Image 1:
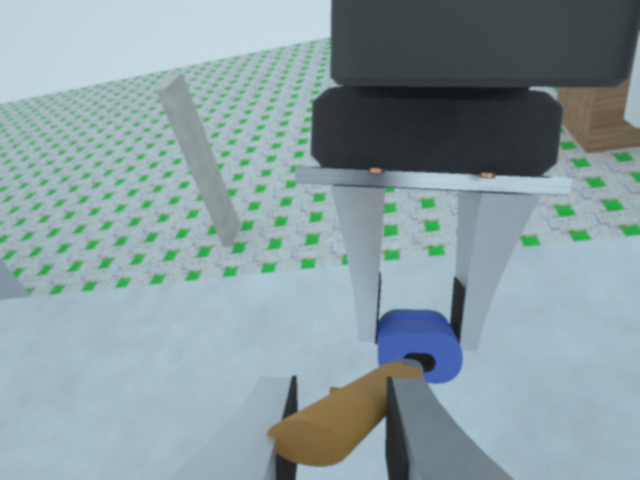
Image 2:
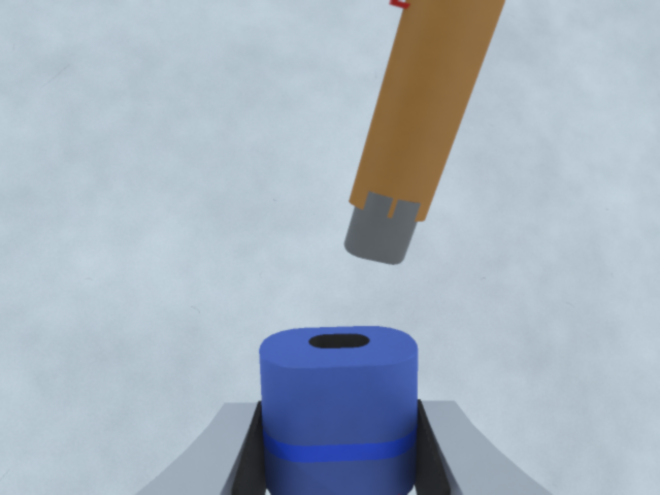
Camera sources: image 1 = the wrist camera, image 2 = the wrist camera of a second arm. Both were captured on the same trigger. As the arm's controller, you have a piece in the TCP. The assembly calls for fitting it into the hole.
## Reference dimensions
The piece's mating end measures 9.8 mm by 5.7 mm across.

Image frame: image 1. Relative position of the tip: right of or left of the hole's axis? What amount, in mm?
left, 4.2 mm
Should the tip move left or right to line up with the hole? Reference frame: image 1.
right
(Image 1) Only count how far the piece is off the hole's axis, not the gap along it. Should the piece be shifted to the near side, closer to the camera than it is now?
No
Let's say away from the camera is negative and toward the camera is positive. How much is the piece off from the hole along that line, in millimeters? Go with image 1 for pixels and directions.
+6.0 mm
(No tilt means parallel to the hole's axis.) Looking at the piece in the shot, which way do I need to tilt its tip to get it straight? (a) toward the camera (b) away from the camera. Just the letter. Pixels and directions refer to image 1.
a
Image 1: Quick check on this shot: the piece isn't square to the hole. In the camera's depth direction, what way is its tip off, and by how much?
Away from the camera, 19°
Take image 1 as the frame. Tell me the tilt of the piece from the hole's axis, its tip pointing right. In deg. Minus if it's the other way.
11
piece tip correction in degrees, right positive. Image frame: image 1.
-11
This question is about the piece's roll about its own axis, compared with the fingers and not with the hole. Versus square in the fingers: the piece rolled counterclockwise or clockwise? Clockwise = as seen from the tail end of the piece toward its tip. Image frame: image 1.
clockwise
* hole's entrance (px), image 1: [418, 362]
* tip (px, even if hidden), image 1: [405, 369]
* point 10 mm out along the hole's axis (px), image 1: [422, 376]
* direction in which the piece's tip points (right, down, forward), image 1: [0.36, 0.13, 0.93]
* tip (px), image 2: [373, 253]
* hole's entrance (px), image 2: [339, 340]
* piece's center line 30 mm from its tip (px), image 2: [438, 51]
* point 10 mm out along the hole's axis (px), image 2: [338, 284]
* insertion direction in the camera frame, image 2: [0.02, 0.98, 0.19]
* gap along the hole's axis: 16.3 mm
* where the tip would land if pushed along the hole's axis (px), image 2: [373, 351]
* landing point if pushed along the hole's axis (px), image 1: [402, 346]
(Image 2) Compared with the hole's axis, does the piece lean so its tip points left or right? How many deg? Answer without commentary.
left, 16°
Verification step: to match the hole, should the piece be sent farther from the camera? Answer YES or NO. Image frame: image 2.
YES
